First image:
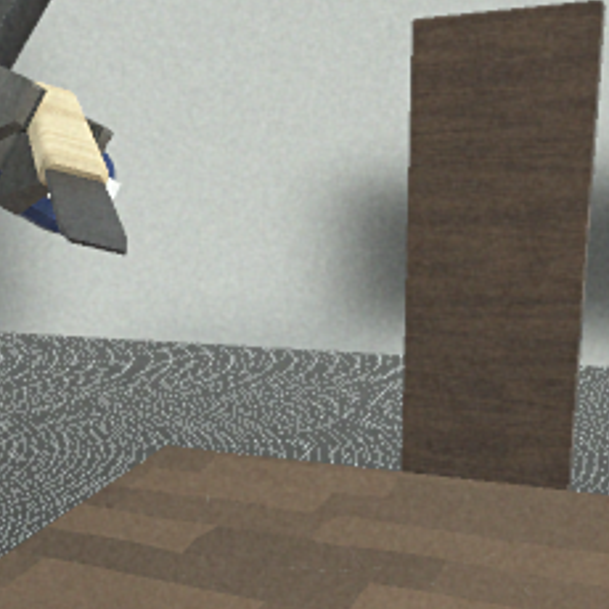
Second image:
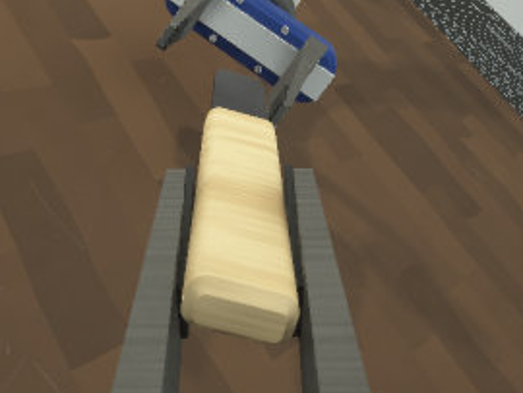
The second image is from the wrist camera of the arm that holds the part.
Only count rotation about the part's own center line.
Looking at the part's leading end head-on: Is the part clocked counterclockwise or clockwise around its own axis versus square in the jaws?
Counterclockwise
